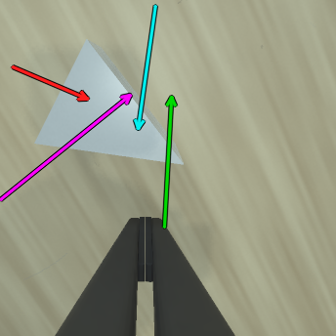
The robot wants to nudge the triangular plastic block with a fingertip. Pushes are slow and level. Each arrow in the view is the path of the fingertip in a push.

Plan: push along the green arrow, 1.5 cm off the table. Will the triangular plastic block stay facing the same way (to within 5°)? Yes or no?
No
